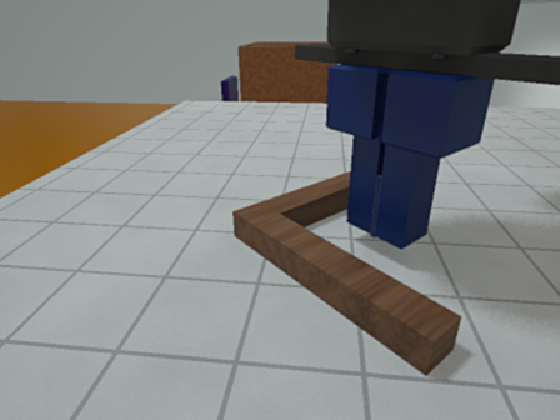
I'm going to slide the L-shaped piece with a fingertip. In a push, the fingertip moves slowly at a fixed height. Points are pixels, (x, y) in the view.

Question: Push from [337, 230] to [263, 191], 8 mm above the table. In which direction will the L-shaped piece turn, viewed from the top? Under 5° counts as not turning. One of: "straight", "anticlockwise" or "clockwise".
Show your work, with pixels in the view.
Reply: In the view, it goes mostly left.
The center of mass is at [328, 227].
The push's line passes through the center of mass.
Pushing left, through the center of mass, slides it with almost no turn.
Answer: straight
